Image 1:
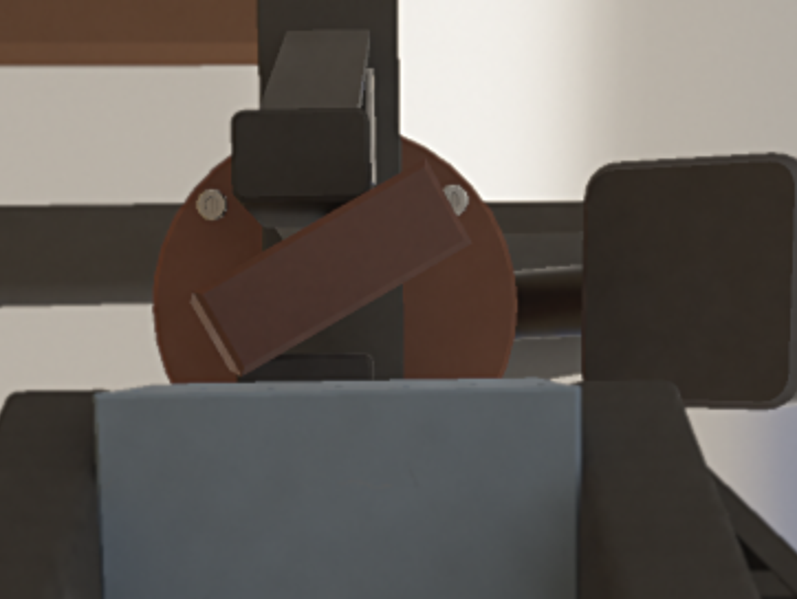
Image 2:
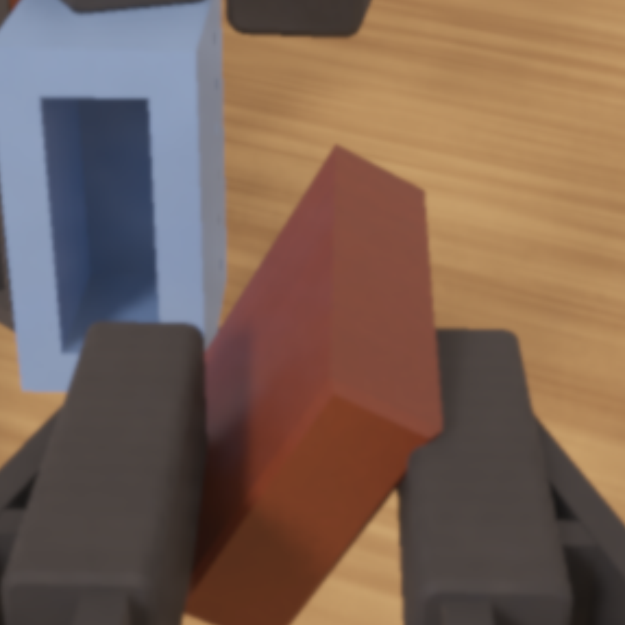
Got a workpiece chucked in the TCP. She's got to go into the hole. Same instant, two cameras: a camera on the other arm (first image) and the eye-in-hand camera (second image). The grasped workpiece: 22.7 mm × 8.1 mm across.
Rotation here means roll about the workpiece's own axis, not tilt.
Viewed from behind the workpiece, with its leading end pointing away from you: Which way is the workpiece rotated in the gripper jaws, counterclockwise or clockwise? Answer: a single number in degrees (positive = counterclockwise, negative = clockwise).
-28.8
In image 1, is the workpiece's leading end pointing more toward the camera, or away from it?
toward
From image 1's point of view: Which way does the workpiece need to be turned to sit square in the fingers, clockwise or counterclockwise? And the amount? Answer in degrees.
28.8° clockwise
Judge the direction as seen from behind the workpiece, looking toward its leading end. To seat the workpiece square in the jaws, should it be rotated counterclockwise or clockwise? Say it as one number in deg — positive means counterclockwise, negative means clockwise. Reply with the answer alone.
+28.8
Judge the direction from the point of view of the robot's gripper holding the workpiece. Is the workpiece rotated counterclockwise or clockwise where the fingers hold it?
clockwise
